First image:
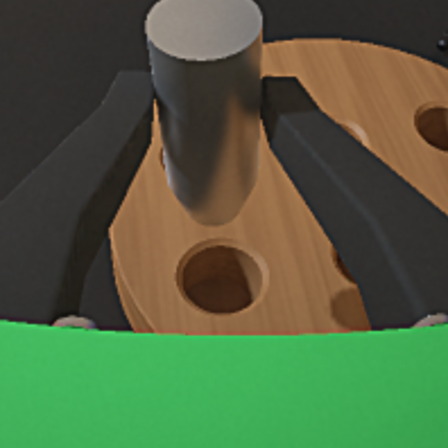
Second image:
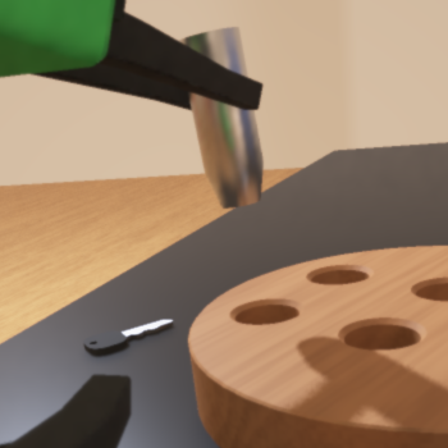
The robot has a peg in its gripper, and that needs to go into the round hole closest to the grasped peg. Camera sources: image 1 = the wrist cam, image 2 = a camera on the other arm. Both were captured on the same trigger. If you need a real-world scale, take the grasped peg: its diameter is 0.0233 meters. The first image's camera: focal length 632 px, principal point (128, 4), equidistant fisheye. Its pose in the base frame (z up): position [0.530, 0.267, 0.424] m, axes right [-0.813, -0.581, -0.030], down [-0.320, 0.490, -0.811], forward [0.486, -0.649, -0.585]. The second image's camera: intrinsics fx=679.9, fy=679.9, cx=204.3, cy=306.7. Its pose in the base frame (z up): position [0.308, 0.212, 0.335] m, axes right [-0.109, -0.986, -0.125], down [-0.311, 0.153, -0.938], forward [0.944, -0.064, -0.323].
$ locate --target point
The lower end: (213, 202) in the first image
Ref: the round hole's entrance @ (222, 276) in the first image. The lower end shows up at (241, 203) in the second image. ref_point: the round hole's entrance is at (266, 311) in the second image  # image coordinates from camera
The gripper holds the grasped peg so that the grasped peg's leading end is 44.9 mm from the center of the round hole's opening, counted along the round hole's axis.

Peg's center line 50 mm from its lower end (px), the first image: (206, 69)
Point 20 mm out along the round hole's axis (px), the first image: (228, 244)
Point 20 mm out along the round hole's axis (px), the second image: (261, 264)
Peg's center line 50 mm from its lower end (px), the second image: (215, 72)
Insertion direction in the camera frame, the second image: [0.12, 0.94, 0.32]
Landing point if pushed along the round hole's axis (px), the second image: (252, 309)
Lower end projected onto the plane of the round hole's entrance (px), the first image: (203, 281)

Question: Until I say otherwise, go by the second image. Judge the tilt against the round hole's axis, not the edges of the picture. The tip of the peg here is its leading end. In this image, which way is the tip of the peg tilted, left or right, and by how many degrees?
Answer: Right, 4.8 degrees

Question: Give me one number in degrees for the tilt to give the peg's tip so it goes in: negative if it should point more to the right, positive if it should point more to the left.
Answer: +4.8°

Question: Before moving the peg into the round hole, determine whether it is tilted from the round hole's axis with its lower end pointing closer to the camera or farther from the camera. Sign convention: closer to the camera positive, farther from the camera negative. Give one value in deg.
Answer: 2.9

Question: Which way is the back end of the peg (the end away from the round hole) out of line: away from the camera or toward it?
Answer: Away from the camera

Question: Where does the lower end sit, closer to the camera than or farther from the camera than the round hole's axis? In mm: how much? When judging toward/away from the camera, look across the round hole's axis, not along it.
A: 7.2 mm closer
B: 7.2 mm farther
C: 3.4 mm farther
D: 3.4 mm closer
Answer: C

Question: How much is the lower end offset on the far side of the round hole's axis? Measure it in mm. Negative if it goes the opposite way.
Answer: 3.4

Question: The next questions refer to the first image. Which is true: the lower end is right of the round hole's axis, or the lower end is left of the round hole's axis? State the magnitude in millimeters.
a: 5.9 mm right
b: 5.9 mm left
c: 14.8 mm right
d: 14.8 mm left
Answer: b

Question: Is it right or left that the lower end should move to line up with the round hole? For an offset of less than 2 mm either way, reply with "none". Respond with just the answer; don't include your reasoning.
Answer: Right
